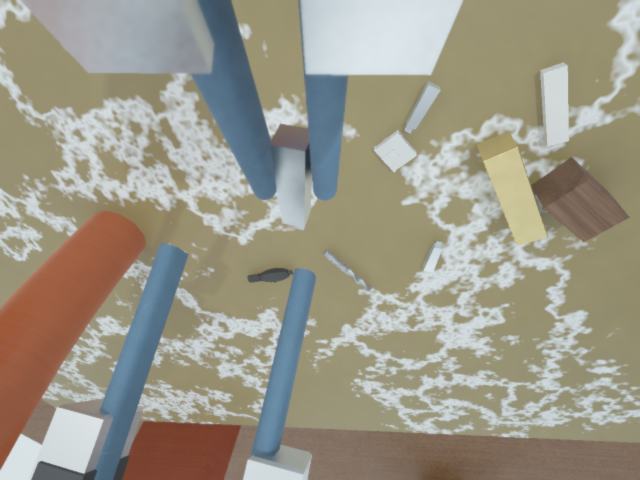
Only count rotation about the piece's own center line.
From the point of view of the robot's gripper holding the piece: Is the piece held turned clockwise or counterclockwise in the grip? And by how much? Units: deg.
14 degrees clockwise
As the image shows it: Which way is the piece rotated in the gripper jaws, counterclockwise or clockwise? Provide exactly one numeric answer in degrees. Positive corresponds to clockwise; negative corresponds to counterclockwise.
14
